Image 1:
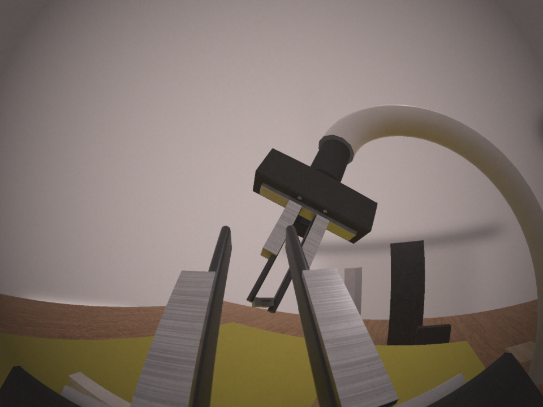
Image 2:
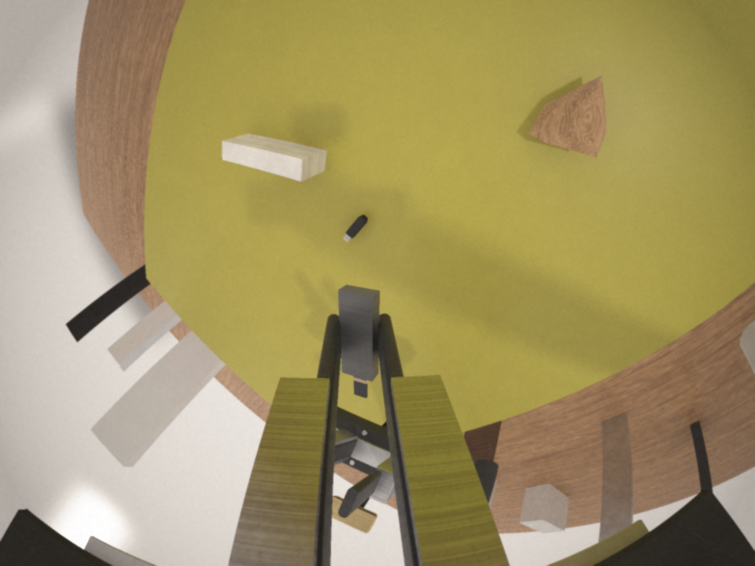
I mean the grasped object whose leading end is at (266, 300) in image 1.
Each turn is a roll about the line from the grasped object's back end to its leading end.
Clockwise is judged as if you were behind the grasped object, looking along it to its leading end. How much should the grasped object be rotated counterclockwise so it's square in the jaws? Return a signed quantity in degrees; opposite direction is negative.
27

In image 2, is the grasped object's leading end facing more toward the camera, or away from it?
Away
